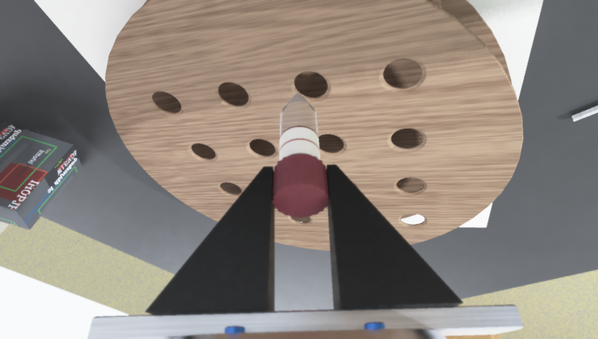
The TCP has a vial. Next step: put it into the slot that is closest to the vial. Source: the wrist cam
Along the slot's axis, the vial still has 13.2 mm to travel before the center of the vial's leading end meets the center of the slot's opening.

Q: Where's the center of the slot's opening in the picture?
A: (310, 86)
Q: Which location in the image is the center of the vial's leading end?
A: (297, 96)
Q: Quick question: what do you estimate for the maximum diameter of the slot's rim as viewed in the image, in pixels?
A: 34
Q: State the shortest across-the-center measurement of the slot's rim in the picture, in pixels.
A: 27
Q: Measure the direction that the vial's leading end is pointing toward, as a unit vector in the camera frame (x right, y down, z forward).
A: [-0.02, -0.74, 0.67]
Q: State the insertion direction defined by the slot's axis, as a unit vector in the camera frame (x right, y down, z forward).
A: [0.17, -0.79, 0.59]
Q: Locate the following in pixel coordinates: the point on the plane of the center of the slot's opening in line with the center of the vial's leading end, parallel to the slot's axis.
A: (302, 77)
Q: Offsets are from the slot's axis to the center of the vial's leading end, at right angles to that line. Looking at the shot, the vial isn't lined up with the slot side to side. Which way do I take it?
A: Right
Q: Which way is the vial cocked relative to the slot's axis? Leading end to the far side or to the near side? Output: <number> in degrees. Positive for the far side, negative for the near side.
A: 7
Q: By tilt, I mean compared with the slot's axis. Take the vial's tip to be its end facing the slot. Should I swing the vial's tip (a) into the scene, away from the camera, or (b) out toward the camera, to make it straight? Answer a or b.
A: b
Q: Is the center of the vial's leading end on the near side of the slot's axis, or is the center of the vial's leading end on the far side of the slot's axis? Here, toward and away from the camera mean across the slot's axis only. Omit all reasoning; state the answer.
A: Near side
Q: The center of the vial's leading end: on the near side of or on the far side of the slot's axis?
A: Near side
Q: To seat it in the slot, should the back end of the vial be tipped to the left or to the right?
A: left
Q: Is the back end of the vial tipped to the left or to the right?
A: right
